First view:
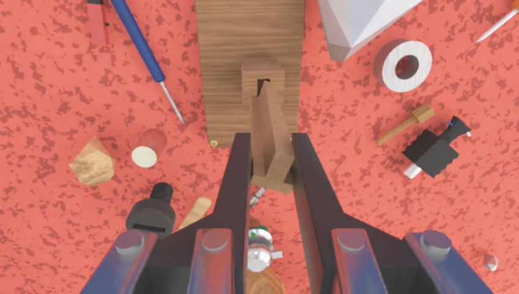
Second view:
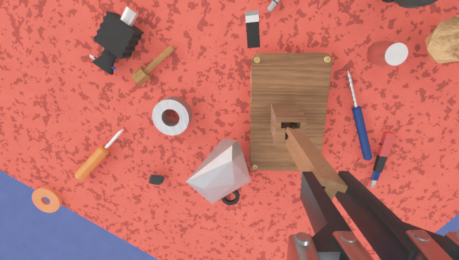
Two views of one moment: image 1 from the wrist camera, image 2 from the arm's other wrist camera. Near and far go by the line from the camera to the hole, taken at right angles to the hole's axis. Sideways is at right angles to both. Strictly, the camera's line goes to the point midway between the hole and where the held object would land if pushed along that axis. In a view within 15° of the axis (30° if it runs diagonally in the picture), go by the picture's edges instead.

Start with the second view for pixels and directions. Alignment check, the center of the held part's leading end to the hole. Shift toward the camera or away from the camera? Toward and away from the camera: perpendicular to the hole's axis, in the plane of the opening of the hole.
toward
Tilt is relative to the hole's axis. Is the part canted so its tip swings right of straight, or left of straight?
Left
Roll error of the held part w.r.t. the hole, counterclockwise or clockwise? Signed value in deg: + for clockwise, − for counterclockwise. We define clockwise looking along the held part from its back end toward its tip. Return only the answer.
19
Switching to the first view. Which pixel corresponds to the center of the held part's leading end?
(265, 93)
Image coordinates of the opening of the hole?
(263, 91)
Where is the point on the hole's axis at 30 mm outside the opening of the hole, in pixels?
(269, 107)
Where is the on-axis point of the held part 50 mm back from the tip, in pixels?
(270, 129)
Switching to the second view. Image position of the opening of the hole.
(290, 131)
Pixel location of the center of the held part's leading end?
(292, 137)
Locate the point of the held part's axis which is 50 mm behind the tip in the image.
(309, 164)
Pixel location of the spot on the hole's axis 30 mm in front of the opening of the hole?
(296, 144)
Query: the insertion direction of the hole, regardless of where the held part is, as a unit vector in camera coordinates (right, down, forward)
[0.07, -0.33, 0.94]
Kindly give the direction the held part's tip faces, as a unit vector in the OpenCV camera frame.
[0.02, -0.31, 0.95]
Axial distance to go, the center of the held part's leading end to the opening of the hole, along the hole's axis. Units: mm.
10.5 mm
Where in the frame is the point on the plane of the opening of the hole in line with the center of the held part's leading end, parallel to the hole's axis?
(290, 133)
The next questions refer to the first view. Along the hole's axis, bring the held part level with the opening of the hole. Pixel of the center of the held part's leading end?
(263, 88)
